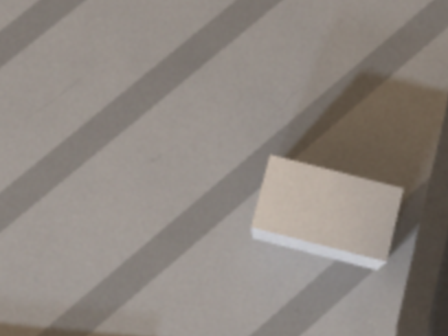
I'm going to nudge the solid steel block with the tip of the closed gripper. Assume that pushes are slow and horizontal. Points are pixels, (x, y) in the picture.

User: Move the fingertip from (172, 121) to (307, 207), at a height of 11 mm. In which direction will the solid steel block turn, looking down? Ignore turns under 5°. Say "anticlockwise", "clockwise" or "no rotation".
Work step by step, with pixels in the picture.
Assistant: In the picture, it goes mostly right.
The center of mass is at (325, 214).
The push's line passes through the center of mass.
Pushing right, through the center of mass, slides it with almost no turn.
Answer: no rotation
